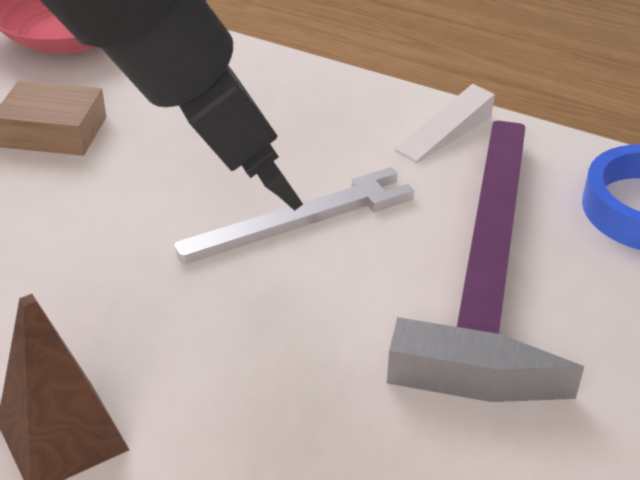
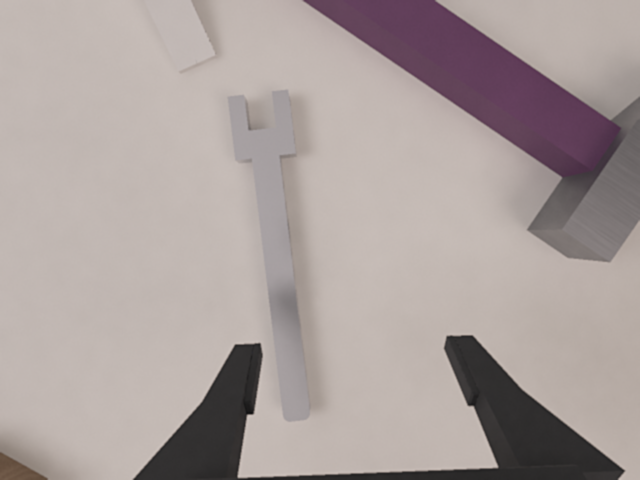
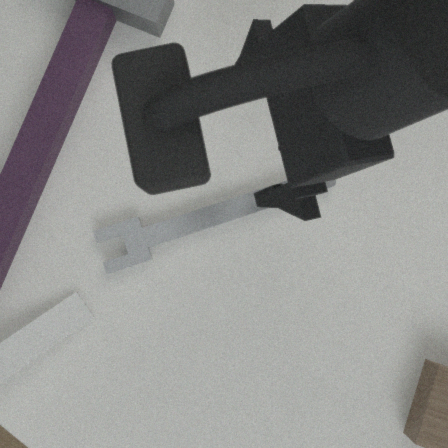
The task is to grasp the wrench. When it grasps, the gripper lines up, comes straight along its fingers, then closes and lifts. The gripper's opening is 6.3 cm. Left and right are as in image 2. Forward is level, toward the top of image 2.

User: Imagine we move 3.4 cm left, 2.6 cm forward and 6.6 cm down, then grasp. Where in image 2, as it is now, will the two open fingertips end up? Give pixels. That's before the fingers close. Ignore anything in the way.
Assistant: (218, 259) and (336, 254)

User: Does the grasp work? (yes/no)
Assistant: yes
